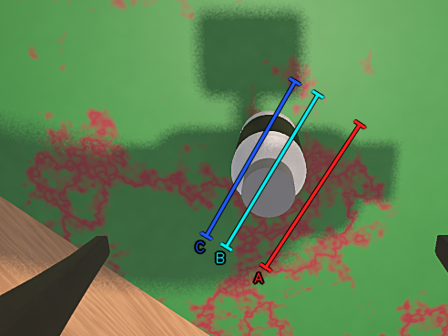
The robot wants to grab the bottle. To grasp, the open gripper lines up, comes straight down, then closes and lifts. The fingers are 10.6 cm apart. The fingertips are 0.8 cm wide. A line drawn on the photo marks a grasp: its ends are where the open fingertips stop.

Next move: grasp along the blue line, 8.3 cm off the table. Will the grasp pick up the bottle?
No.
